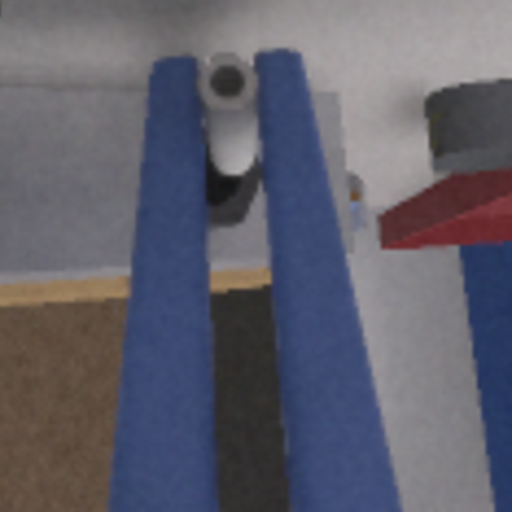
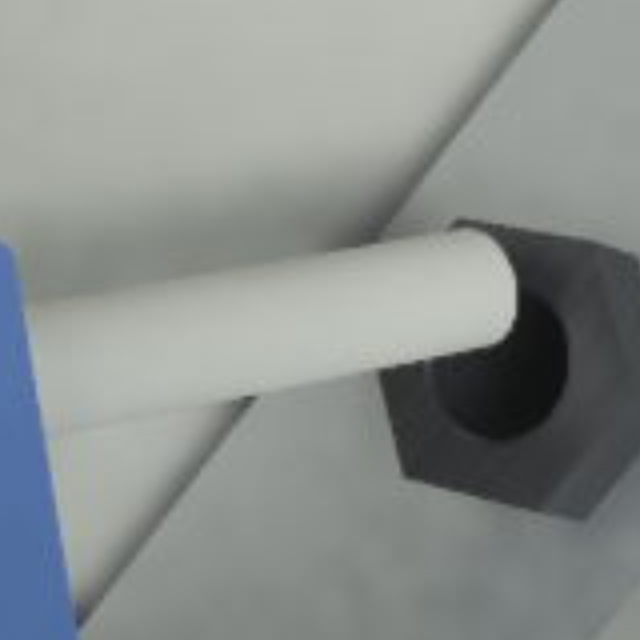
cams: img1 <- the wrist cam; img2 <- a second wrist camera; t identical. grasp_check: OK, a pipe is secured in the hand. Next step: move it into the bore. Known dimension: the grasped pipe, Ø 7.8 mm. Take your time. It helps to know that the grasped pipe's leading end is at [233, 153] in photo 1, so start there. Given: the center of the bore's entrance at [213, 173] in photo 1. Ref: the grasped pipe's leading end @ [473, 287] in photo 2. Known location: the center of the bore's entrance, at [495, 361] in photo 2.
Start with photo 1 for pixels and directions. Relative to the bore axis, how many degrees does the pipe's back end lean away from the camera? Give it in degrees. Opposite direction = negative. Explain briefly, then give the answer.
Tip at [233, 153]
50 mm back along its center line: [229, 99]
If it were straight, that would be at [358, 93]
The difference has a component of 108.9 px toward the camera
At about 6.26 px/mm, that's 108.9 / 6.26 = 17.4 mm
Its back end leans asin(17.4 / 50) = 20° that way, so its tip points away from the camera
Final answer: -20
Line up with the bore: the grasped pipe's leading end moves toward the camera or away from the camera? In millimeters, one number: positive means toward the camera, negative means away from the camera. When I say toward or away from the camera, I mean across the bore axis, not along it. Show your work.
Photo 1: tip at [233, 153], bore at [213, 173]
Photo 2: tip at [473, 287], bore at [495, 361]
Let g be the gap along the axis, d the offset away from photo 1's camera, and s the offset downward in photo 1
s ≈ -1.8 mm
In photo 1 it looks 4.8 mm out along the axis: 0.37 g + 0.93 d + 0.01 s = 4.8
In photo 2 it looks 2.5 mm out along the axis: 0.54 g - 0.09 d - 0.84 s = 2.5
Solving: g = 2.5 mm, d = 4.2 mm
Final answer: +4.2
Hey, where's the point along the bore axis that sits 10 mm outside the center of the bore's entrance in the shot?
[232, 164]
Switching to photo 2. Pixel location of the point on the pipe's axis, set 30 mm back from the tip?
[113, 357]
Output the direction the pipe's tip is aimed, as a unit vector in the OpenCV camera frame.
[0.85, -0.08, 0.52]
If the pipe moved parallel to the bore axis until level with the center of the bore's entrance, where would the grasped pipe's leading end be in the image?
[494, 293]
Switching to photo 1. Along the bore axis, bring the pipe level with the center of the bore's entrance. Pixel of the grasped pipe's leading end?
[228, 155]
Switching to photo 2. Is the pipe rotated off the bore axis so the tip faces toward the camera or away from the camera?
Toward
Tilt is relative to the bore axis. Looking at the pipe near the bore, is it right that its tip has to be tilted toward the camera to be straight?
No
